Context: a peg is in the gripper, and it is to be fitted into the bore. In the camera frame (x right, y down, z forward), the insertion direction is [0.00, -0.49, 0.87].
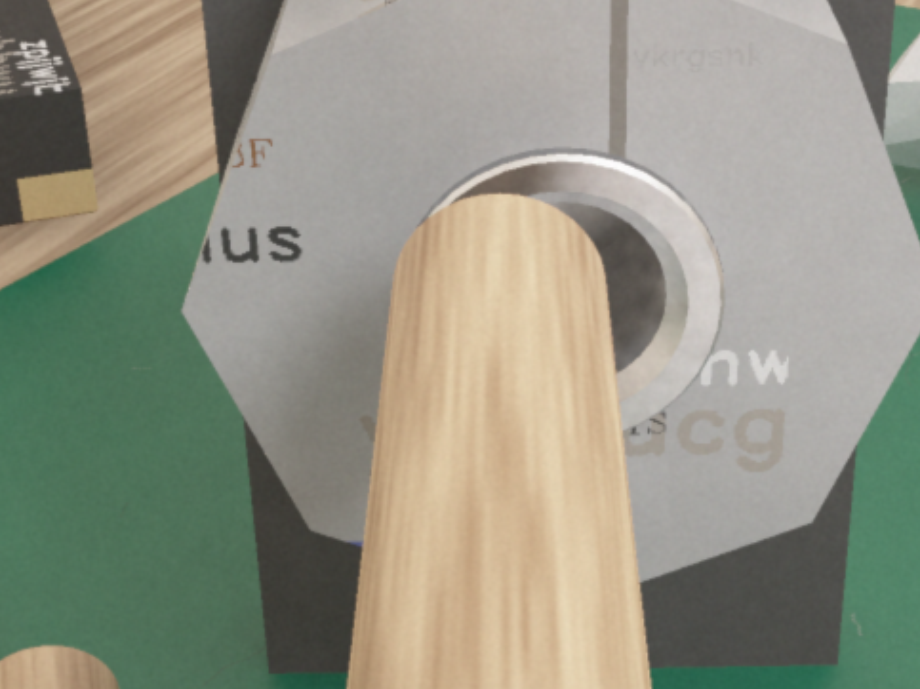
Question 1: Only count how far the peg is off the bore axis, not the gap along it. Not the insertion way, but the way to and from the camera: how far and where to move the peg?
7 mm farther from the camera
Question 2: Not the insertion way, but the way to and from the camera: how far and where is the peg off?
7 mm too close to the camera
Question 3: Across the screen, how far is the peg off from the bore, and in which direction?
5 mm to the left
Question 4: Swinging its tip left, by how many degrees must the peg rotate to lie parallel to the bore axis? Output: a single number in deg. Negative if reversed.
0
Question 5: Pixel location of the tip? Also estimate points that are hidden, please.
(499, 284)
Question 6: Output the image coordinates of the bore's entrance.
(561, 307)
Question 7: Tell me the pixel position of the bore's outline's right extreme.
(667, 303)
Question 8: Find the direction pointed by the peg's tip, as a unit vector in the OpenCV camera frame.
[0.00, -0.48, 0.88]
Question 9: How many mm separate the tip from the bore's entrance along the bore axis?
10 mm
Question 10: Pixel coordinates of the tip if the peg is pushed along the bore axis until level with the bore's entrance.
(499, 230)
